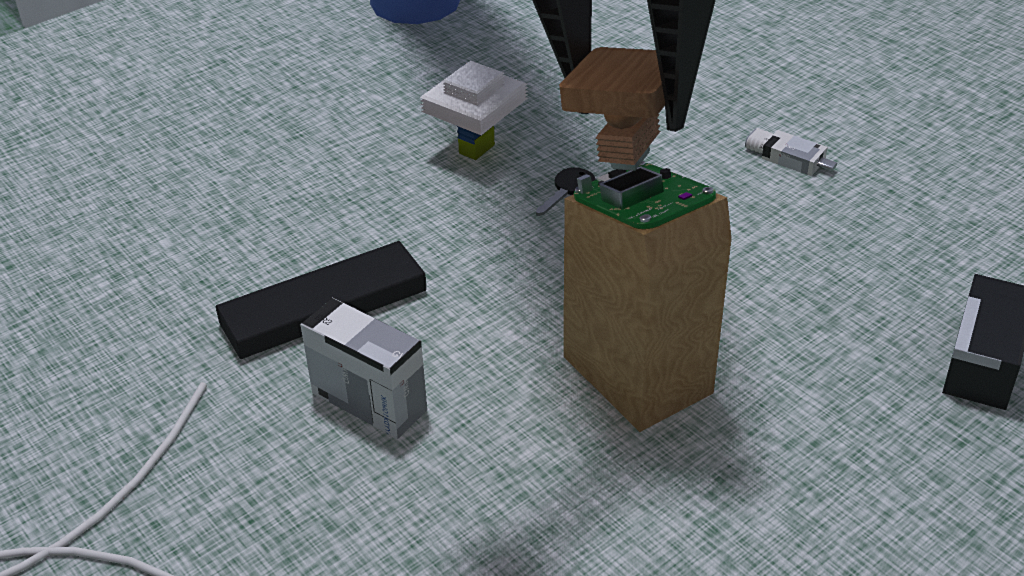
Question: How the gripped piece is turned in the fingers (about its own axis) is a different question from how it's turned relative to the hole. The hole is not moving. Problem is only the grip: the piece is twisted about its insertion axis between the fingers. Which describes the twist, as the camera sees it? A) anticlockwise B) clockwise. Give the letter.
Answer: A
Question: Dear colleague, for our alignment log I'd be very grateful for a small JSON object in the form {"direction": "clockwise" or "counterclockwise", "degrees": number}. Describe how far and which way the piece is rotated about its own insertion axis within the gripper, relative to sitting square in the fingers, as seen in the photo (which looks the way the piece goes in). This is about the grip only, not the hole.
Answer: {"direction": "counterclockwise", "degrees": 21}
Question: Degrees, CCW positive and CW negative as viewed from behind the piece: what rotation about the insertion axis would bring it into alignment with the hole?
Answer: -32°
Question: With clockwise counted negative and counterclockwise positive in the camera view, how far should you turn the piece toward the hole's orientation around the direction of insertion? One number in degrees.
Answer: -32°
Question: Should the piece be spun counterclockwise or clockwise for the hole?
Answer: Clockwise
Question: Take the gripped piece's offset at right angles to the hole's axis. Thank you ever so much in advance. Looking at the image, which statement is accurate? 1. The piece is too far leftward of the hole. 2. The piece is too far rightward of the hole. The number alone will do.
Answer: 2
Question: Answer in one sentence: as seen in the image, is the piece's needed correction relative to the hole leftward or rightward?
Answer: Its needed correction is leftward.
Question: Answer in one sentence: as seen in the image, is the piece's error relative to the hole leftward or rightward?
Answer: Its error is rightward.
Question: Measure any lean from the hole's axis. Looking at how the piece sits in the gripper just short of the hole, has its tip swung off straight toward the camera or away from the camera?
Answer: Its tip has swung 4° away from the camera.
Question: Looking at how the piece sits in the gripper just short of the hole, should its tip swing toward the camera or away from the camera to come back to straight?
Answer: Its tip should swing 4° toward the camera.
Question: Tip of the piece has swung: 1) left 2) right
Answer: 1
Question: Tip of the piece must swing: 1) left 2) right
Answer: 2
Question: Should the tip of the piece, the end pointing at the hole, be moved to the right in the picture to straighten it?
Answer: Yes
